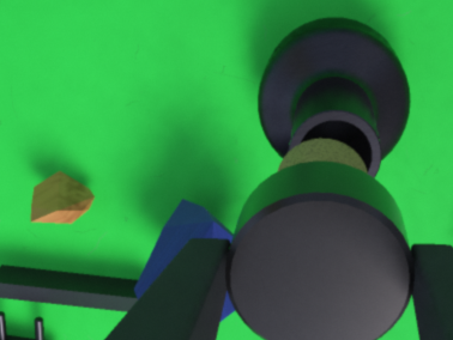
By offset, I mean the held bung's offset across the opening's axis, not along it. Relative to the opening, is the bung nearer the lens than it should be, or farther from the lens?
Nearer
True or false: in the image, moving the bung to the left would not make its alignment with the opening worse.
False
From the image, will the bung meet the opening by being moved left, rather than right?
No
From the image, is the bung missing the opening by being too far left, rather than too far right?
Yes
